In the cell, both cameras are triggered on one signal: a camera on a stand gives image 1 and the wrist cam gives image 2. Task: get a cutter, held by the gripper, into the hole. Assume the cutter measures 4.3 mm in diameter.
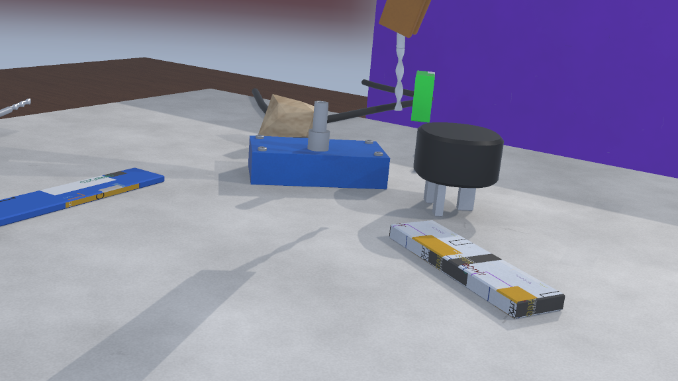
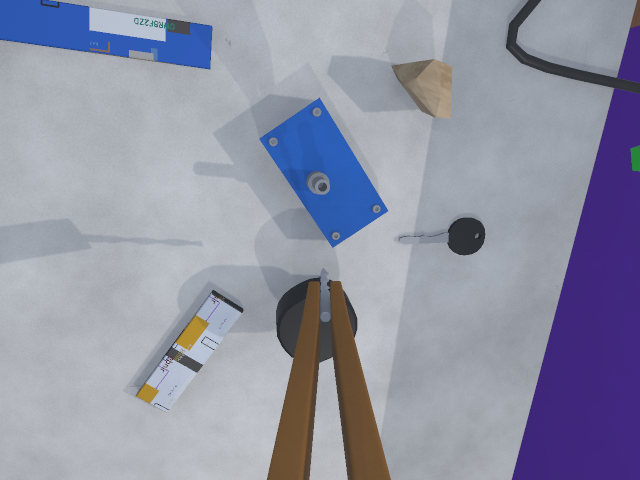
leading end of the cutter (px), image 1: (398, 110)
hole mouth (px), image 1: (321, 102)
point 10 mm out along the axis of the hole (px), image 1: (322, 84)
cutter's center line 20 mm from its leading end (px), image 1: (399, 72)
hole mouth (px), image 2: (322, 187)
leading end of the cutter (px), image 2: (324, 271)
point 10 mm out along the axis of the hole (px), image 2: (325, 189)
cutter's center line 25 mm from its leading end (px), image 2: (325, 287)
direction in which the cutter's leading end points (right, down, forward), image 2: [0.01, -0.23, 0.97]
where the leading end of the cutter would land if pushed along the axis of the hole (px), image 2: (324, 270)
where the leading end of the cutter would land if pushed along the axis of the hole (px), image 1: (397, 114)

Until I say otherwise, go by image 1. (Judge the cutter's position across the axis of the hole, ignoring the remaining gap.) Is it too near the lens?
Yes

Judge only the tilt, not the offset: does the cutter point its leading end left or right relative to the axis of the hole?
right

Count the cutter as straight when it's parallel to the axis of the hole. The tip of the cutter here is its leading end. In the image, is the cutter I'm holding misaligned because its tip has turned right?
Yes

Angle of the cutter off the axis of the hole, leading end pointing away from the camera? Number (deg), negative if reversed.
6

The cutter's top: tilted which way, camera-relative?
Toward the camera.
